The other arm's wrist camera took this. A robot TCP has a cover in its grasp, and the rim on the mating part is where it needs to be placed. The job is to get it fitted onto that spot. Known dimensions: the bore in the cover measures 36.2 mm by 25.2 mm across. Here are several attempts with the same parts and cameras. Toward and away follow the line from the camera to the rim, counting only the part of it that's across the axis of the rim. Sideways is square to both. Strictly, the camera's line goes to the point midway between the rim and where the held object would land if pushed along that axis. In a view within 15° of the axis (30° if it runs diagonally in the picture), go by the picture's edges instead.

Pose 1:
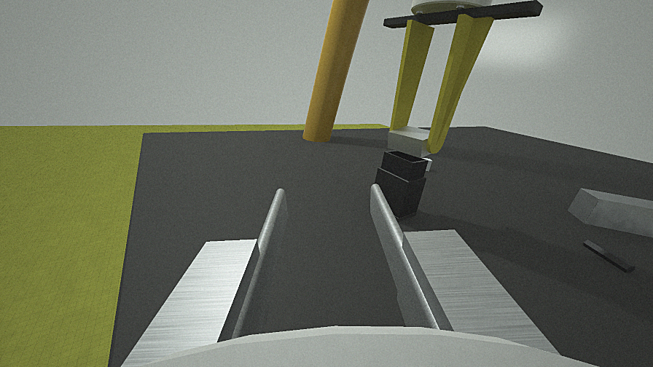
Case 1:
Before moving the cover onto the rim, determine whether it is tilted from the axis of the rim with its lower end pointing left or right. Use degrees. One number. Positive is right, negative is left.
+8

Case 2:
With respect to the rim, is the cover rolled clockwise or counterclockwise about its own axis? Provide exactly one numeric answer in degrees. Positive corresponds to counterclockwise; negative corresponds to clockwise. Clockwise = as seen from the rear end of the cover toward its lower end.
+1

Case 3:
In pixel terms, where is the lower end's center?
(412, 149)

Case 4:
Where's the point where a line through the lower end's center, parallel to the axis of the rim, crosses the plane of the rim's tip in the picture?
(410, 155)

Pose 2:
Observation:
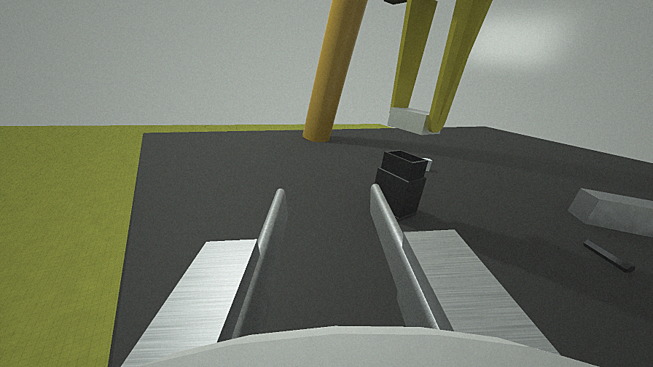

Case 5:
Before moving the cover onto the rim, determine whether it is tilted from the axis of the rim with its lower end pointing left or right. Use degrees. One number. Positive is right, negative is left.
0

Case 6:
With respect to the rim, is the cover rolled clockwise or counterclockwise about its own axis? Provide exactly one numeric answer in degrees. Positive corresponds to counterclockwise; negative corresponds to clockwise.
0

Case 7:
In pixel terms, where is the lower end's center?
(412, 129)

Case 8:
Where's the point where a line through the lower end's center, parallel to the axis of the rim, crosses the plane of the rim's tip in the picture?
(405, 155)

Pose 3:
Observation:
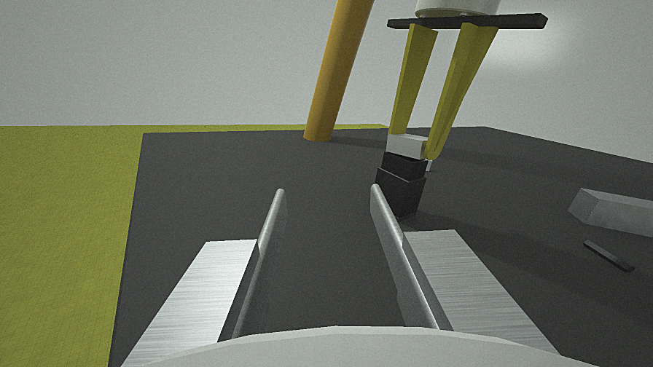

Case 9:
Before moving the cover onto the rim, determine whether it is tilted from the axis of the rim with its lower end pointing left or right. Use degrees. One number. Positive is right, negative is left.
+5

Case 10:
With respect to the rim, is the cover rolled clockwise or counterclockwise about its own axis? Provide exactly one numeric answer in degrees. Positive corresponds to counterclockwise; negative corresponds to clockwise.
0

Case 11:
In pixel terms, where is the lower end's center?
(410, 154)

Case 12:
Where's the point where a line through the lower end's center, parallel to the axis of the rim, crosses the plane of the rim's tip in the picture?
(410, 156)

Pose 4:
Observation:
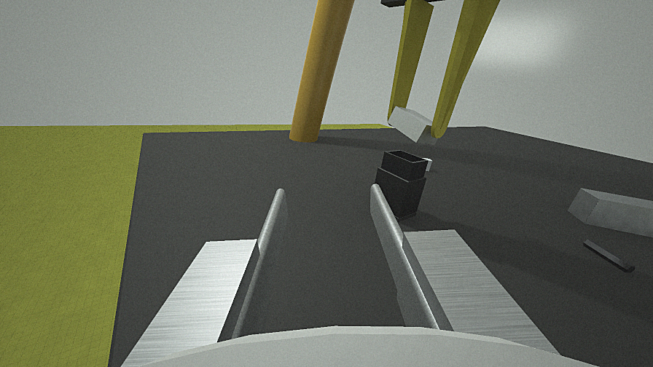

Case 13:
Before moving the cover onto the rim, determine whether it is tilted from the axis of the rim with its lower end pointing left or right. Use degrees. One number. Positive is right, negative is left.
-15

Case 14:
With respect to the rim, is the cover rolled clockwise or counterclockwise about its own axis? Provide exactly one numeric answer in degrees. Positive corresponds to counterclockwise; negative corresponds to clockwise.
-3

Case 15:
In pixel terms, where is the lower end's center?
(410, 133)

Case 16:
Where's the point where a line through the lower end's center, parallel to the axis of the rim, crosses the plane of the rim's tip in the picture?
(404, 156)

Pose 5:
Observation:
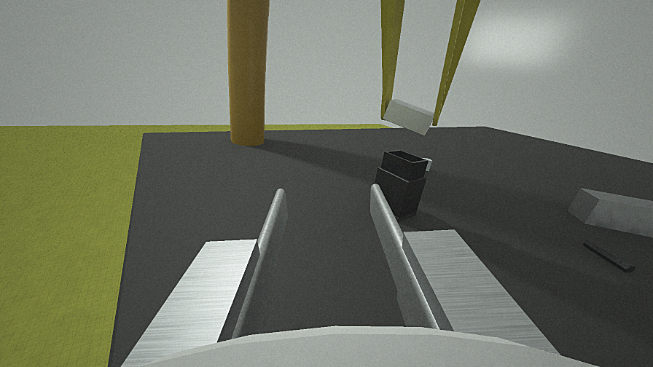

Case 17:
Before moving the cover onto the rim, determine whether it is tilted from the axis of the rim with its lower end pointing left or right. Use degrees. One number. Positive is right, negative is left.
-11

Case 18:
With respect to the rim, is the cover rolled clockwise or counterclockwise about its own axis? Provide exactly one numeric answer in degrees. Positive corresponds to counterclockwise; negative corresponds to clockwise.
+29

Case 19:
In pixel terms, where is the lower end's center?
(405, 124)

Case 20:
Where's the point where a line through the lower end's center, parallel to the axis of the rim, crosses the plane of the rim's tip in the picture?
(398, 155)
